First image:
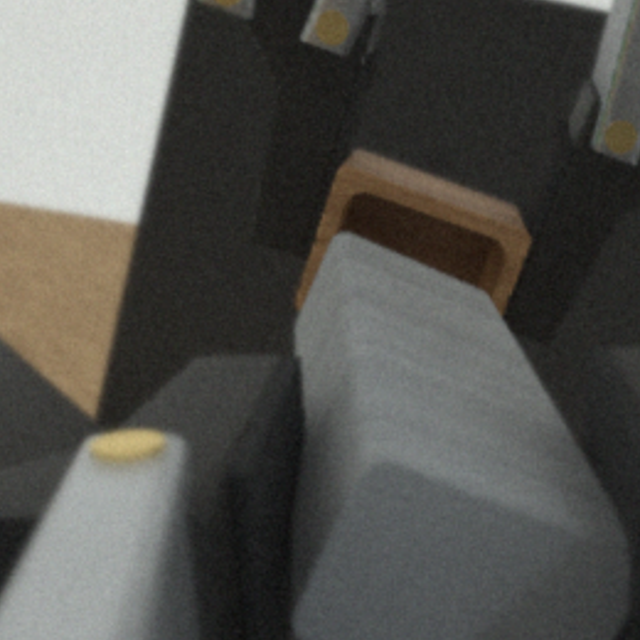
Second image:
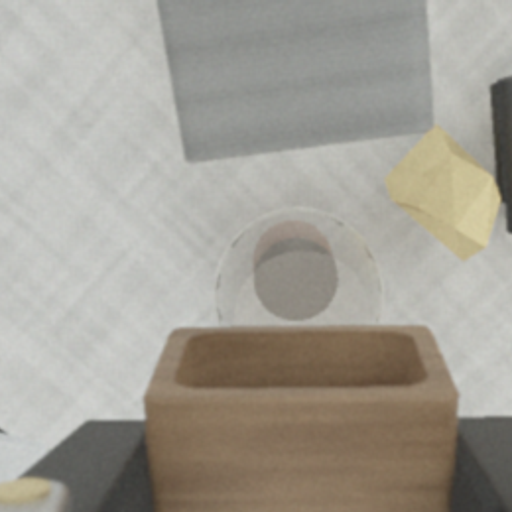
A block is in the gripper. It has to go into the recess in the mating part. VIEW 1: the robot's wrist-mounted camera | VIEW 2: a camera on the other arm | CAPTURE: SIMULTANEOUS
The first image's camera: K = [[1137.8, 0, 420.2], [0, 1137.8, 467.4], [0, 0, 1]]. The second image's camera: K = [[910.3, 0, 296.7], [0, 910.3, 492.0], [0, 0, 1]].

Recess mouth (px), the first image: (411, 272)
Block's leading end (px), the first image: (393, 315)
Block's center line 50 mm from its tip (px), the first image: (435, 467)
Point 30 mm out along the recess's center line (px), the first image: (406, 319)
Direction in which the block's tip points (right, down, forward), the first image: [-0.10, -0.39, 0.91]
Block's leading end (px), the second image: (312, 137)
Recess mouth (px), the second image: (300, 357)
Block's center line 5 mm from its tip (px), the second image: (305, 79)
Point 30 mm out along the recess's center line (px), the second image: (297, 27)
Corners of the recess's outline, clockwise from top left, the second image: (189, 332), (411, 330), (432, 386), (170, 389)
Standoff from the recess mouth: 20.8 mm
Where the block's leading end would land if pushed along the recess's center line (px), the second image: (312, 350)
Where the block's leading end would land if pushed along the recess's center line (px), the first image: (398, 284)

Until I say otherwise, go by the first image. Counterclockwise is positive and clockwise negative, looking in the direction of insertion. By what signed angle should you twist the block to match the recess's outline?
+5°

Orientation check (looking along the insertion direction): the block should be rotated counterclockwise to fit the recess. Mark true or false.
True

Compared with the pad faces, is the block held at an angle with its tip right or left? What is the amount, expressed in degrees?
Left, 6°

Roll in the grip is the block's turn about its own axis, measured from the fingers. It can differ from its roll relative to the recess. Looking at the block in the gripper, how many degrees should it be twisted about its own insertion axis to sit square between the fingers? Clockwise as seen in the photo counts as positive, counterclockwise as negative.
-26°

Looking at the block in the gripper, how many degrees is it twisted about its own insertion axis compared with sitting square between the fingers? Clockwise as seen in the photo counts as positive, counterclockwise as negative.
26°

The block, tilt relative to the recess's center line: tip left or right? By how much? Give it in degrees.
Left, 6°

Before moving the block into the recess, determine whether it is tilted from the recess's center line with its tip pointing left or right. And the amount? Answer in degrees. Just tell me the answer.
Left, 6°

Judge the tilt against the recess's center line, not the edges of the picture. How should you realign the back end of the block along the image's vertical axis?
Tilt it up

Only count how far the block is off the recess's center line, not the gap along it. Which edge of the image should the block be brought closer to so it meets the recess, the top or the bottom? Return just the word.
top
